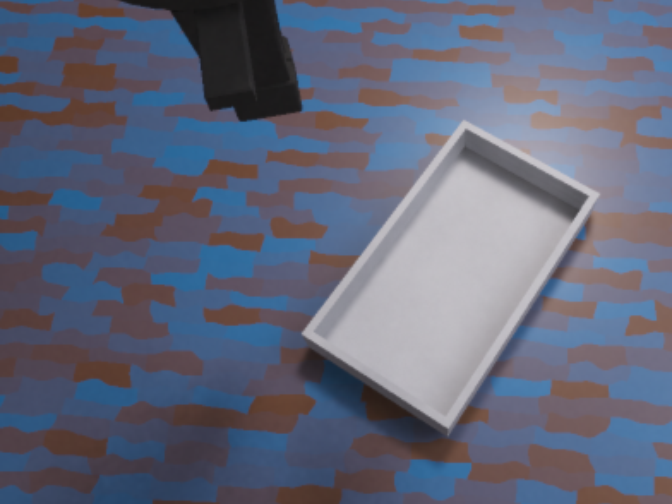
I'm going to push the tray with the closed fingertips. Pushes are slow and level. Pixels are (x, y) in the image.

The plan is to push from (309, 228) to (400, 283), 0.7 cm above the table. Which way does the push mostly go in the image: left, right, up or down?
right

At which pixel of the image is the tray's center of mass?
(455, 272)

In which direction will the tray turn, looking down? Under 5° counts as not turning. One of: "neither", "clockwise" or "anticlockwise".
anticlockwise
